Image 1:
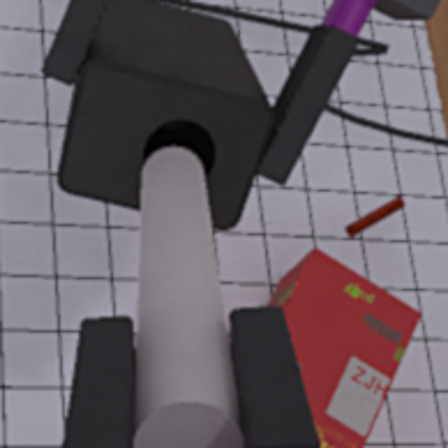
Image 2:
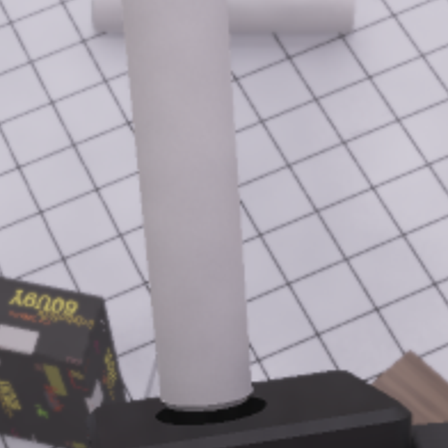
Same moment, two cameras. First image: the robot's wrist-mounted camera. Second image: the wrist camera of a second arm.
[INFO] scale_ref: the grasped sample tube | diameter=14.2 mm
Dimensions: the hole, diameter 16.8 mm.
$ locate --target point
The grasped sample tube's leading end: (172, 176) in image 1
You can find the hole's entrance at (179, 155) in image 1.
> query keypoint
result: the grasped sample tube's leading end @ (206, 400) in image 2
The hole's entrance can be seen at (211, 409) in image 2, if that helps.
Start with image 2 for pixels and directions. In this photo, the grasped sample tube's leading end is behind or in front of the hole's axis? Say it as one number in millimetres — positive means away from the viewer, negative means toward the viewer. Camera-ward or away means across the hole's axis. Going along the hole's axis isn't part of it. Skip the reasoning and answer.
+4.9
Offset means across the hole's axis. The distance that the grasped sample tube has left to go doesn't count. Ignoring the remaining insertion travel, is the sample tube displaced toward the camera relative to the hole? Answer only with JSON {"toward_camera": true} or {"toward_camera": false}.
{"toward_camera": false}
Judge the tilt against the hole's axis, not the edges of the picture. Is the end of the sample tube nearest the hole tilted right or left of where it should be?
left
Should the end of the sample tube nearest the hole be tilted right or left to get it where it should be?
right
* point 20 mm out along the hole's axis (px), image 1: (183, 185)
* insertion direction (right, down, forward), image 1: [0.04, -0.51, 0.86]
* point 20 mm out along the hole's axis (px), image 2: (195, 273)
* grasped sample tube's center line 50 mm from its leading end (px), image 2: (177, 42)
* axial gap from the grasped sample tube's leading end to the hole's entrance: 0.3 mm
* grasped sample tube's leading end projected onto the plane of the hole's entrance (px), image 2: (207, 402)
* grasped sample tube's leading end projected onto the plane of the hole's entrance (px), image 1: (172, 175)
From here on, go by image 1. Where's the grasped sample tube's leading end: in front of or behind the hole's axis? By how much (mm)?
behind, 4.4 mm
